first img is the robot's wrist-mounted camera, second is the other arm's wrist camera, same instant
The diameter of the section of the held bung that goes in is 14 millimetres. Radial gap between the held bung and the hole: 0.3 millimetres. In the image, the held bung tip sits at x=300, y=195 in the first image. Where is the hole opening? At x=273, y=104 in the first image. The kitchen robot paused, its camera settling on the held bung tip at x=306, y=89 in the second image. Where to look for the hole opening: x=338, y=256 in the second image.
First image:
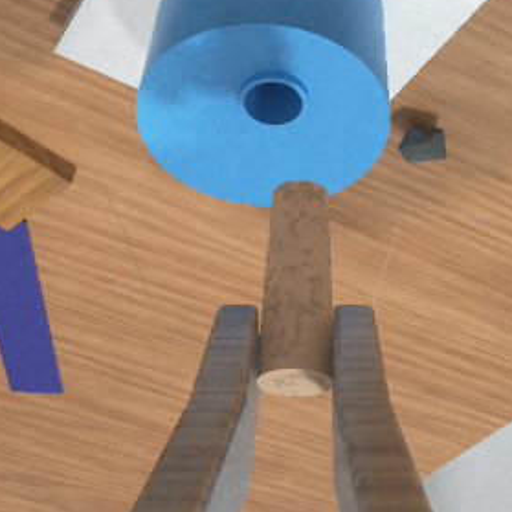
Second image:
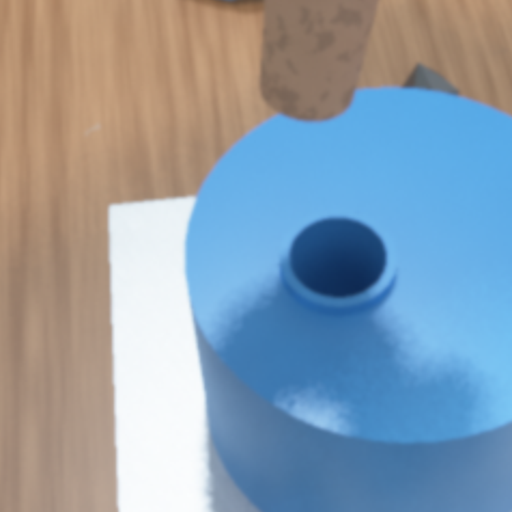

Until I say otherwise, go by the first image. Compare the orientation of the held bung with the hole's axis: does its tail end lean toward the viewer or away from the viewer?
Away

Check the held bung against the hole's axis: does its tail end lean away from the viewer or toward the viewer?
Away

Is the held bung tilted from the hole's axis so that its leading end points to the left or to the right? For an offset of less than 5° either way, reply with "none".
none

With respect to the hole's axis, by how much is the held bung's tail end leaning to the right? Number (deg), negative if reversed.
1
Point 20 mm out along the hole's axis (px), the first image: x=268, y=164
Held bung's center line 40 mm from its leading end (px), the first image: x=295, y=374
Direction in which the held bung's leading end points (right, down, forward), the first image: [0.01, -0.77, 0.64]
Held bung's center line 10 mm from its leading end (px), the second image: x=316, y=26
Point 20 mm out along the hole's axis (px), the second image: x=341, y=169
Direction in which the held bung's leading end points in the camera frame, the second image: [-0.09, 0.62, 0.78]
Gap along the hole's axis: 29 mm
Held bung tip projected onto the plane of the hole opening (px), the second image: x=306, y=224
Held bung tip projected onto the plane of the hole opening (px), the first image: x=303, y=104
